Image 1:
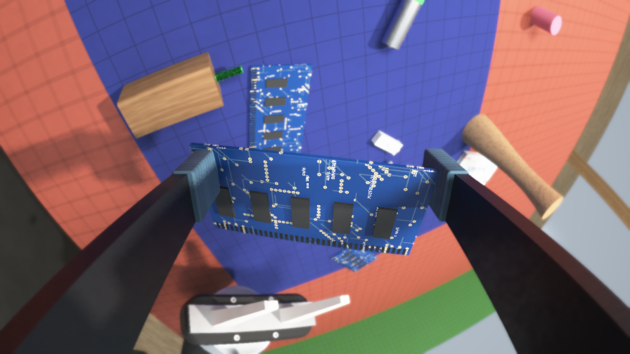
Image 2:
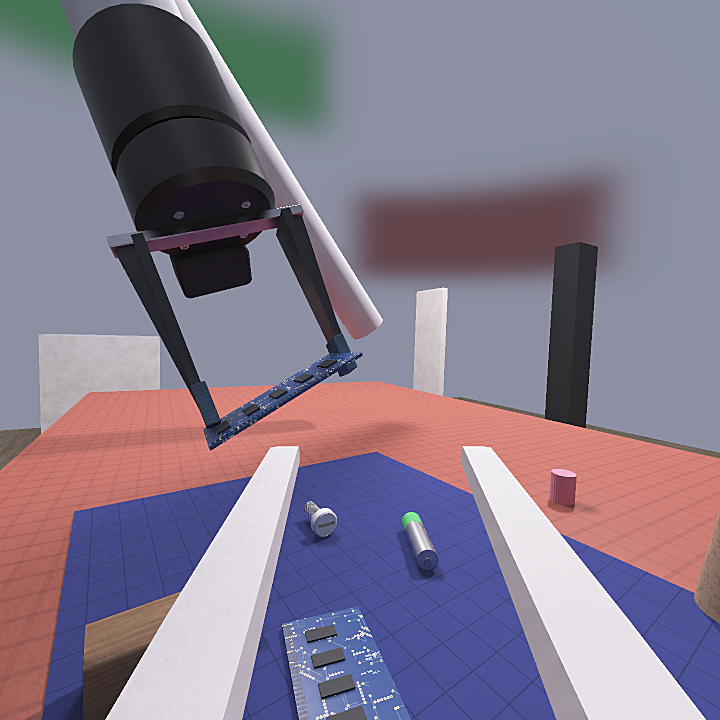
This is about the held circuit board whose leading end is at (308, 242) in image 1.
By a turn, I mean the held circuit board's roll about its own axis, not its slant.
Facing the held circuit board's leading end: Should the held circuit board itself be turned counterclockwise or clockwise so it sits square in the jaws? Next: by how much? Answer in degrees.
10° clockwise

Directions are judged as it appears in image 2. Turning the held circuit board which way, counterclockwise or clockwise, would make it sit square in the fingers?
clockwise
